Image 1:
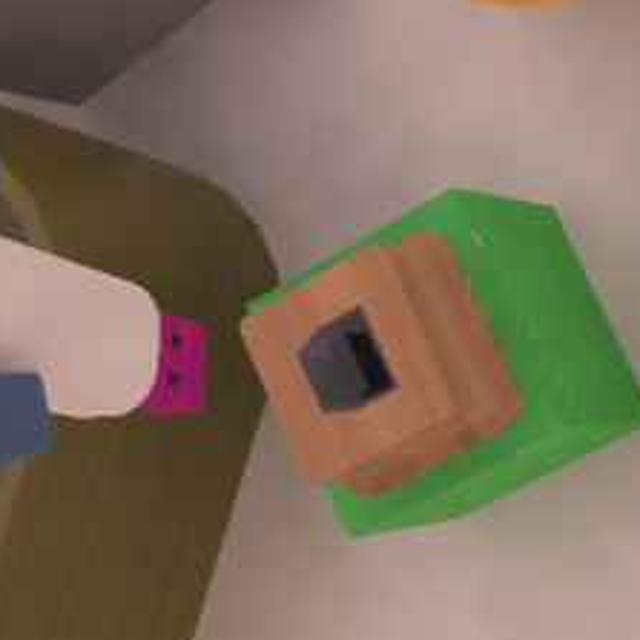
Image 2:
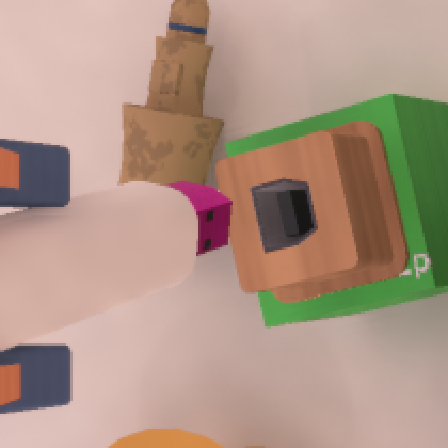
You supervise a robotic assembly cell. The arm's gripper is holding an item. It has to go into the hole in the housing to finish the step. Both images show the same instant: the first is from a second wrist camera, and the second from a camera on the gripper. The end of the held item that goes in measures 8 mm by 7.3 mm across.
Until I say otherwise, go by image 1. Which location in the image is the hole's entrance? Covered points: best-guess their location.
(344, 365)
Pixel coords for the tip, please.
(171, 370)
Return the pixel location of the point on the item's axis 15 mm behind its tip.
(84, 345)
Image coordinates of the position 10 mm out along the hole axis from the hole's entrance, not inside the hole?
(302, 365)
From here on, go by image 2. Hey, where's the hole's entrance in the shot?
(285, 213)
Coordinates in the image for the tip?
(205, 216)
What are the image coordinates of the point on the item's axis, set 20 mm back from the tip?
(118, 244)
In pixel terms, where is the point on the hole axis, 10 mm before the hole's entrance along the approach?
(252, 213)
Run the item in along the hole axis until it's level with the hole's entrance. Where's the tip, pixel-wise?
(308, 216)
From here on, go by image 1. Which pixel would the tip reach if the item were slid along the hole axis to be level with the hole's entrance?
(312, 368)
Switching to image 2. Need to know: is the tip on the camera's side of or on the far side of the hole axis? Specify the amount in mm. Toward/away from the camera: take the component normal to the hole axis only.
3.7 mm to the camera's side
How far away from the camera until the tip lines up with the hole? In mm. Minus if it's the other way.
3.7
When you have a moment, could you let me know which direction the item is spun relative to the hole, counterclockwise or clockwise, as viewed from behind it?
Clockwise
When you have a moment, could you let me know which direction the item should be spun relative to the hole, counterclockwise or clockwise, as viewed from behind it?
Counterclockwise
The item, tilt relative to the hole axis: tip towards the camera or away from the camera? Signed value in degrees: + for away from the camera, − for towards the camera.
-1
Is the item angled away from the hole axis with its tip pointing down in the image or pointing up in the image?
up
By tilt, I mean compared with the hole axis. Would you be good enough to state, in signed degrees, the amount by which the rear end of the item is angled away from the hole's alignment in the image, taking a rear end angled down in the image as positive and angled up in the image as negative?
+9°
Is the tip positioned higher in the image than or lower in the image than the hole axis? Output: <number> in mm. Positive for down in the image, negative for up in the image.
0.5
